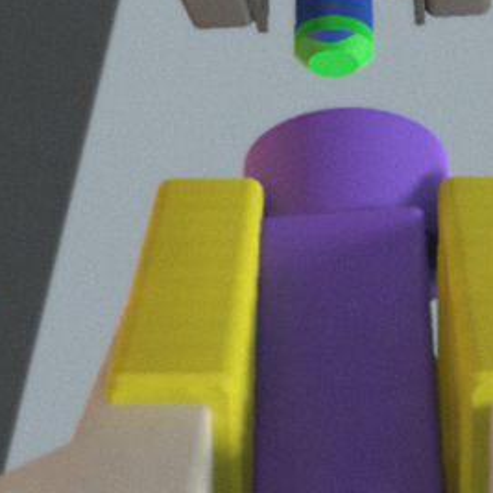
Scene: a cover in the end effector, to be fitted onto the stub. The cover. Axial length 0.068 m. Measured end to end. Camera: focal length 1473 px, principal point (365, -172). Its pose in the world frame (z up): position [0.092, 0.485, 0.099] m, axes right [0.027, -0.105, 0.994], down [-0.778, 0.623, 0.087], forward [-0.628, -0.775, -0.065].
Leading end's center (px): (345, 163)
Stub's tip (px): (333, 64)
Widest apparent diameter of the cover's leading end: 203 px
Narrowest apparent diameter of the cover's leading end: 112 px
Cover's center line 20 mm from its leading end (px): (353, 436)
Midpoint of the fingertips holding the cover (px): (350, 295)
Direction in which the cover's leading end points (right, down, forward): [-0.04, -0.70, 0.71]
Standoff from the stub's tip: 9.5 mm
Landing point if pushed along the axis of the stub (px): (345, 53)
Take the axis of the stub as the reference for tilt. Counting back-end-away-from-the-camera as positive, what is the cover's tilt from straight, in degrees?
-3.9 degrees
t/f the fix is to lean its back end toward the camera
false
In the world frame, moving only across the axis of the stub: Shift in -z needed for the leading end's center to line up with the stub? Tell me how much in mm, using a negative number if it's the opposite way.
0.9
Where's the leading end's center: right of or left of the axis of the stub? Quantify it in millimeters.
Right, 0.9 mm
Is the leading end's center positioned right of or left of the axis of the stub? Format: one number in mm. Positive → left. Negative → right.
-0.9
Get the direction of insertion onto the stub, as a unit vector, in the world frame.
[0.17, -0.98, -0.12]
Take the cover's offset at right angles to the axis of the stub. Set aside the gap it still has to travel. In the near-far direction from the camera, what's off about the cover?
It's too near the camera.
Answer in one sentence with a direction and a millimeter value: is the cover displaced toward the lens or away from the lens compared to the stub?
It is displaced 1.6 mm toward the lens.
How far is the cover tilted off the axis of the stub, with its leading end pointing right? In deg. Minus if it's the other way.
-1.4
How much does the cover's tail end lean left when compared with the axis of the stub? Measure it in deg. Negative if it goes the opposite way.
-1.4
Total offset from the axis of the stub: 1.9 mm
